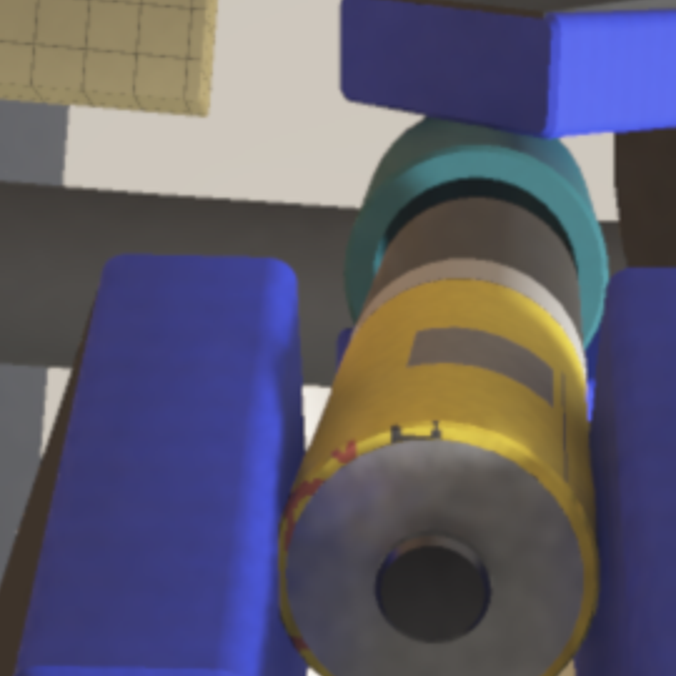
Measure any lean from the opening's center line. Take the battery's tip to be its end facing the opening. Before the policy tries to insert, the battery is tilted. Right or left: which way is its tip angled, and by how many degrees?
Right, 2 degrees
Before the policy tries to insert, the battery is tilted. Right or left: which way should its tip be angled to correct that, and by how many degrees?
Left, 2 degrees
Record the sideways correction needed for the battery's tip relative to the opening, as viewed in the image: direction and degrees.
Left, 2°
